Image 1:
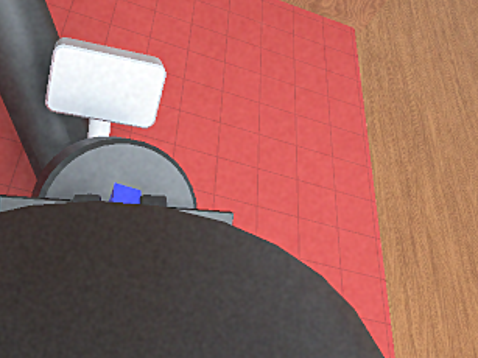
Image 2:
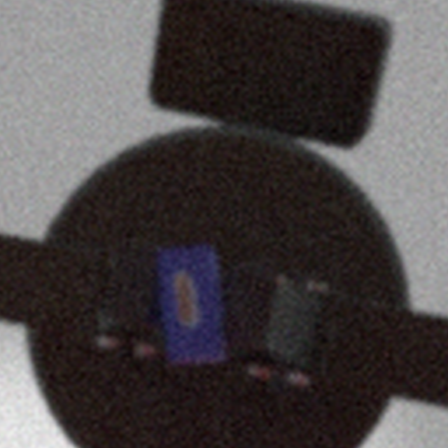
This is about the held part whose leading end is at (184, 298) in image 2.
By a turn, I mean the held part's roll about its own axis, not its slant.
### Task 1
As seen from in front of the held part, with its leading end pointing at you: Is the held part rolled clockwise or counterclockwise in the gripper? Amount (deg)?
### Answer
17.3 degrees counterclockwise
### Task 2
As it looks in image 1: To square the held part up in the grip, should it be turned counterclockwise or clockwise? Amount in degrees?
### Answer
17.3 degrees counterclockwise
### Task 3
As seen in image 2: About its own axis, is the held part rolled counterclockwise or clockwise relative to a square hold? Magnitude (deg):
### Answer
17.3 degrees counterclockwise
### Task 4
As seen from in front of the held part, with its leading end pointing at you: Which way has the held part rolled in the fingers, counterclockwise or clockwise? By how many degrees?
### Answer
17.3 degrees counterclockwise
